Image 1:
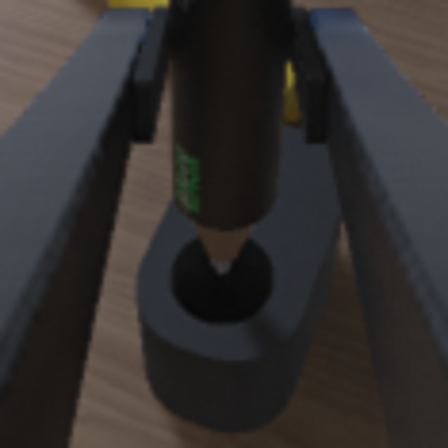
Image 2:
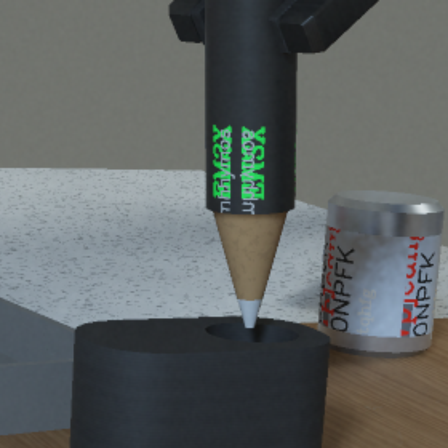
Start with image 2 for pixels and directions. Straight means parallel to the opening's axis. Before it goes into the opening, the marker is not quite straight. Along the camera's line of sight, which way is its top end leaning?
Toward the camera
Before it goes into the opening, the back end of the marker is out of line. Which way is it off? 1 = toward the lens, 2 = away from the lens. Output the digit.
1
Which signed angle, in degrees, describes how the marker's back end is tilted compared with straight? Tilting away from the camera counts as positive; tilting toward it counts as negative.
-2°
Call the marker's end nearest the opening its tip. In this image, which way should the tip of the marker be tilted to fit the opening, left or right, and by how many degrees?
Left, 4 degrees
